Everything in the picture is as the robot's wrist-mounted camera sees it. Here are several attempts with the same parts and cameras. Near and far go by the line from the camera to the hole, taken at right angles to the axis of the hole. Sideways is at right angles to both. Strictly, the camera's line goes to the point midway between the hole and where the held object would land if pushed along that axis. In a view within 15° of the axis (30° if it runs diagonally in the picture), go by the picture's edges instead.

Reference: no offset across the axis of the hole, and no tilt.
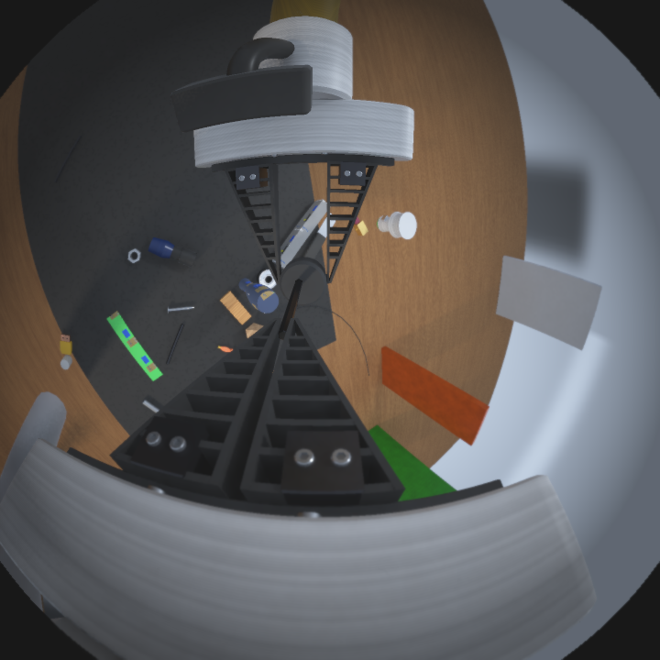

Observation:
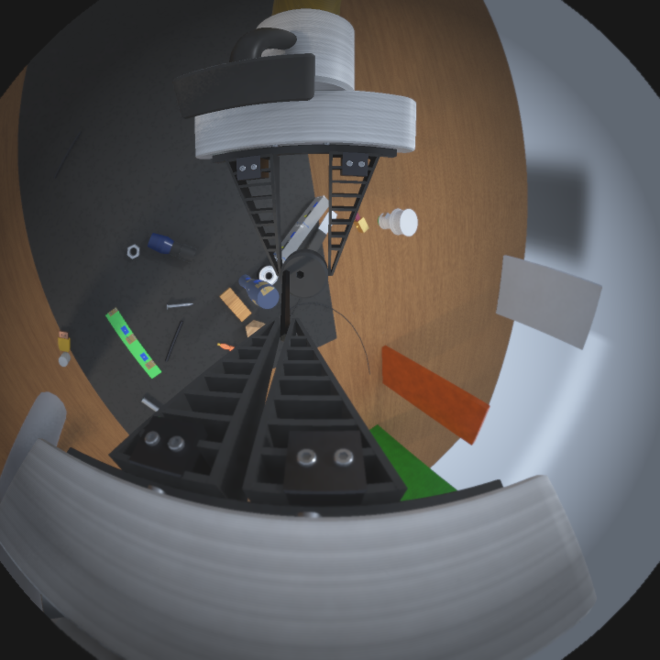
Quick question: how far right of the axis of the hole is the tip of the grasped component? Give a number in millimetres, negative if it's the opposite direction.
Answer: -10
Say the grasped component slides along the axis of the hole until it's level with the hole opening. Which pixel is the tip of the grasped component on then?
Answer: (286, 273)

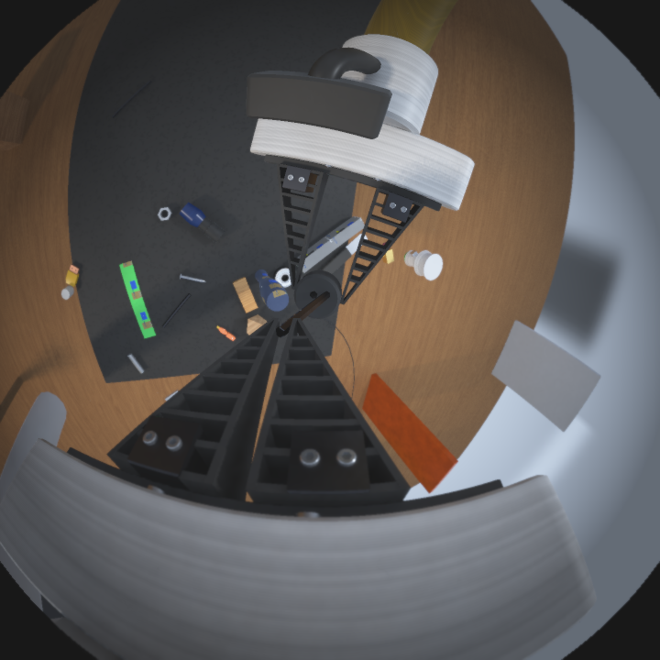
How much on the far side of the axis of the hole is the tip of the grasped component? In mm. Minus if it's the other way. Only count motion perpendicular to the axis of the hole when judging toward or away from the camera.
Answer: -5
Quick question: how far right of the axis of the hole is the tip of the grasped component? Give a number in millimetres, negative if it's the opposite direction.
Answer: 9
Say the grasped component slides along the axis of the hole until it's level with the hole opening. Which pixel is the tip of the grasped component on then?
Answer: (327, 294)

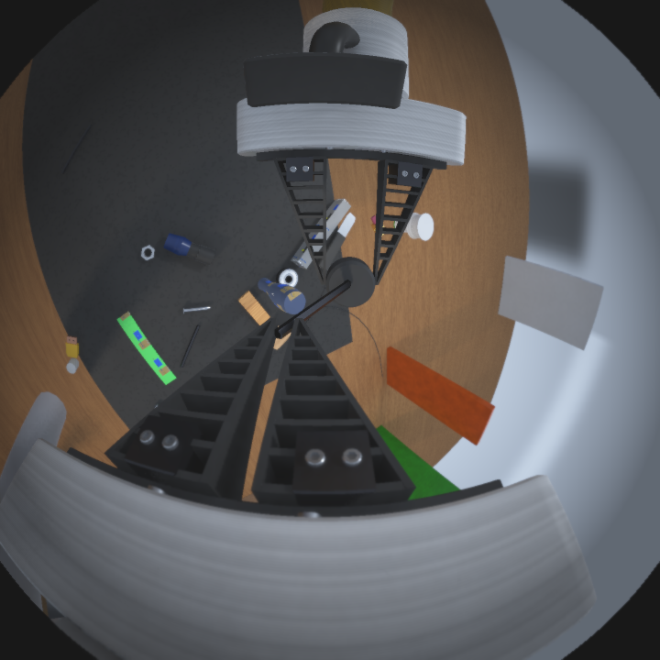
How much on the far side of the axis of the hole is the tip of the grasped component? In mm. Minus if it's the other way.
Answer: 0
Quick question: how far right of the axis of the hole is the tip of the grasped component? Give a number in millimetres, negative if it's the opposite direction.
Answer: 0
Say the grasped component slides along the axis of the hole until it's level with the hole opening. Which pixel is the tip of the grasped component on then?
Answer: (347, 283)

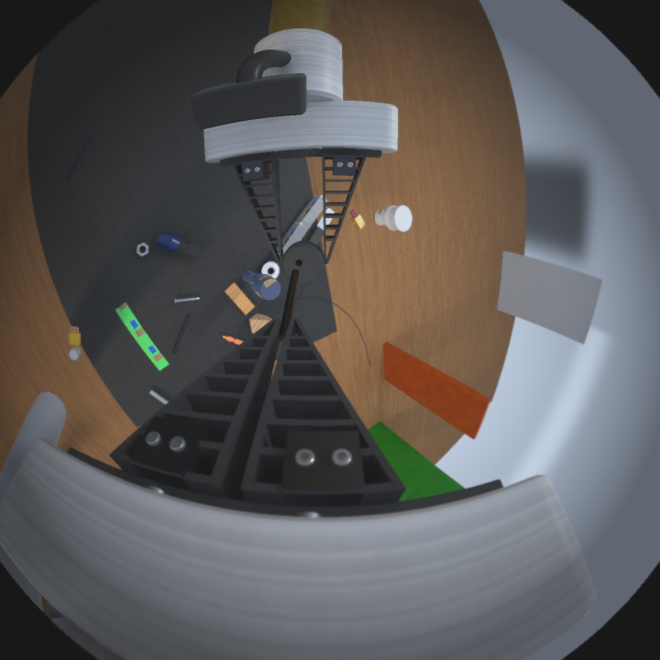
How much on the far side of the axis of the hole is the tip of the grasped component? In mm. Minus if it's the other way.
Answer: 0
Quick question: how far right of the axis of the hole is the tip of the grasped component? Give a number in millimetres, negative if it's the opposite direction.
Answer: 0
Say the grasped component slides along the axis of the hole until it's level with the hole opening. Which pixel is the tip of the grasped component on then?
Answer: (299, 263)

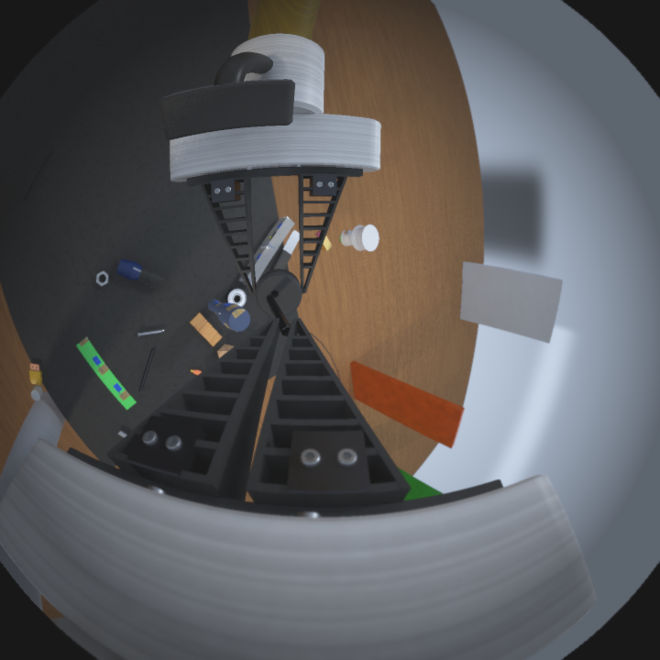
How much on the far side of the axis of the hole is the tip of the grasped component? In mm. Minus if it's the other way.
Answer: 4
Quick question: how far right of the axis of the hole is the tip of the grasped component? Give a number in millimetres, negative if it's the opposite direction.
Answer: -4
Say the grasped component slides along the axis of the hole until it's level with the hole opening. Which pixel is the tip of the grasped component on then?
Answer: (269, 298)

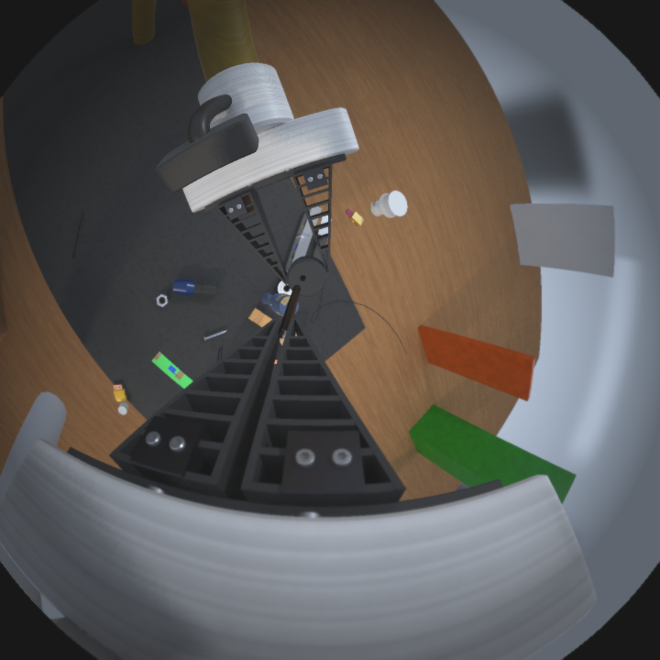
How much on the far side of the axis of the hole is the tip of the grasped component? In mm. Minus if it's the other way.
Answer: -3
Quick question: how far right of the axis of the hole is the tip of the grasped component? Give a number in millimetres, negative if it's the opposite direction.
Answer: -2
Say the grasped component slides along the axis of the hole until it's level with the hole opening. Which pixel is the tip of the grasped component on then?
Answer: (301, 274)

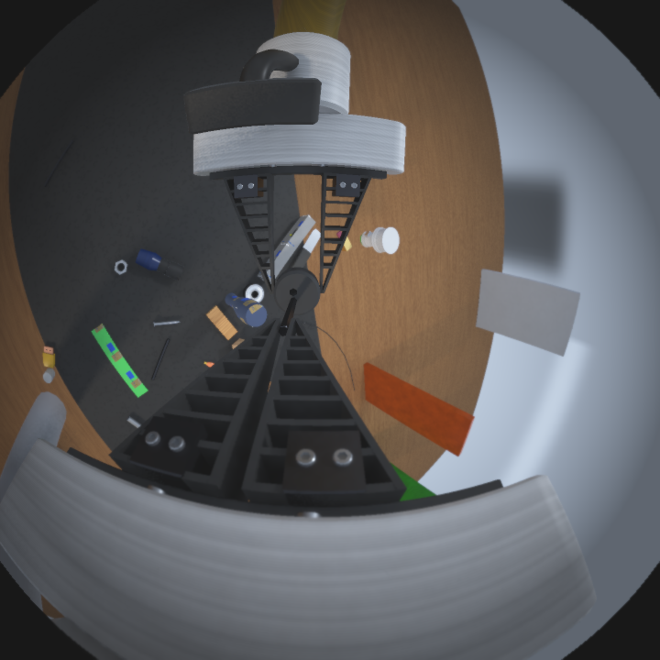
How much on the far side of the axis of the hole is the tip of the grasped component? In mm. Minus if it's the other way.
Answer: 7
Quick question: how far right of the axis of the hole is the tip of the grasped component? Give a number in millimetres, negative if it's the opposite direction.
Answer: 1
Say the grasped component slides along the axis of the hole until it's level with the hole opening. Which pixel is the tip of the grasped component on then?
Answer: (293, 300)
